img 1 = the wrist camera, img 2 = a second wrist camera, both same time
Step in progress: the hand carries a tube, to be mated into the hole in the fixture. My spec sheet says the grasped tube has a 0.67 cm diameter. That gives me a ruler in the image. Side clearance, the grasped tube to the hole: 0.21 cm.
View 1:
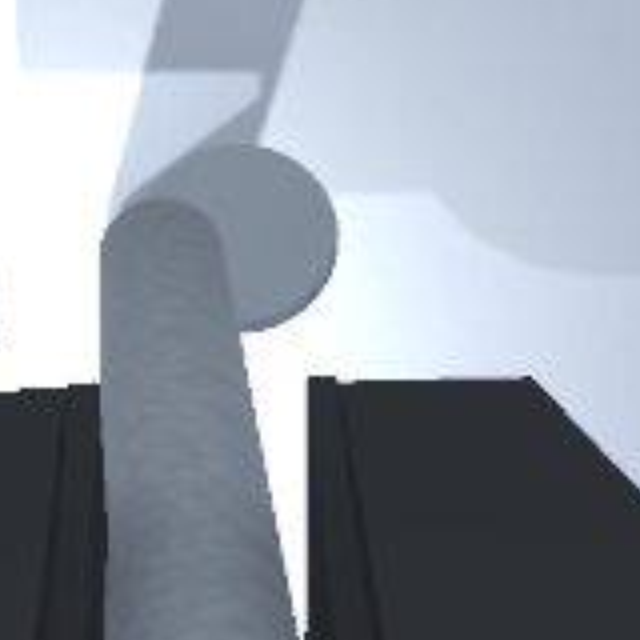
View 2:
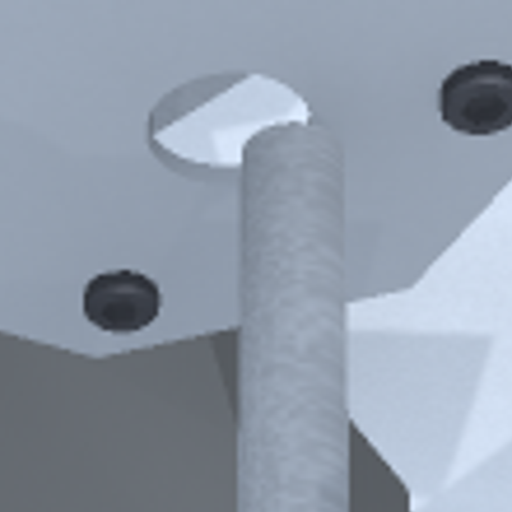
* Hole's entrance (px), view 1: (238, 240)
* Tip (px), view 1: (161, 259)
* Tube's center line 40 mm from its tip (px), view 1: (197, 611)
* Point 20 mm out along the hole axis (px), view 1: (252, 397)
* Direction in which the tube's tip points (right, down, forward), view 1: [-0.14, -0.41, 0.90]
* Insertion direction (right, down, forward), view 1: [-0.10, -0.46, 0.88]
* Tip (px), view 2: (292, 154)
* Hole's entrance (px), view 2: (228, 130)
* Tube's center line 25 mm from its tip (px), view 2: (293, 482)
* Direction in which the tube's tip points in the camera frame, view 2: [0.06, -0.88, 0.48]
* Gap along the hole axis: 2.2 mm
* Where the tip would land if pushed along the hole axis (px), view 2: (290, 128)
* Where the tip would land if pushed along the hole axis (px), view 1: (161, 244)

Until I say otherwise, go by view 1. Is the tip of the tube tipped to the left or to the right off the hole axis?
Left

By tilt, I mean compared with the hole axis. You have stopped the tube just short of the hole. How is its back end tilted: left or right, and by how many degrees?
Right, 2°

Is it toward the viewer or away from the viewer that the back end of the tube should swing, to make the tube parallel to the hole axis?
Away

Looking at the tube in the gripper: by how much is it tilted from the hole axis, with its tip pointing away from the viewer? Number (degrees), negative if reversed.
3
